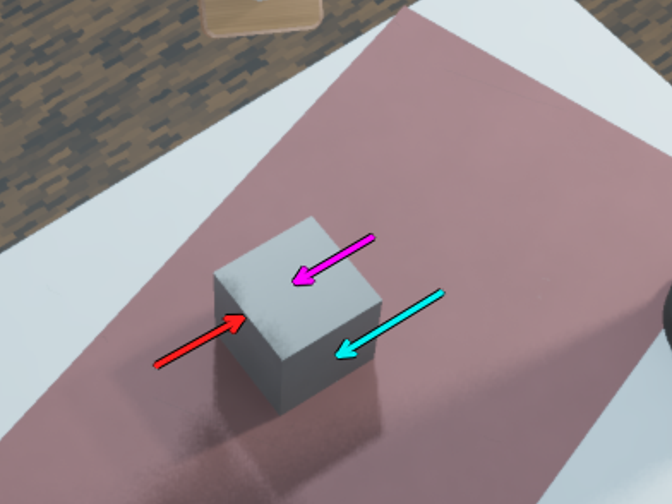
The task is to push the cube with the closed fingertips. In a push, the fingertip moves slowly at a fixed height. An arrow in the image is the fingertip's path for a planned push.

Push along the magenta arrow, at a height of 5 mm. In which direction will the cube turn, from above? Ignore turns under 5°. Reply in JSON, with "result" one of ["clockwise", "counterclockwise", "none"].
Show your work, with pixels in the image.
The push goes from [371, 237] to [296, 281].
In the image, it goes mostly left.
The center of mass is at [295, 316]. Projected to the push's height, it's at [294, 340].
The push's line passes above the center of mass.
Pushing left, above the center of mass, turns it counterclockwise.
Answer: {"result": "counterclockwise"}
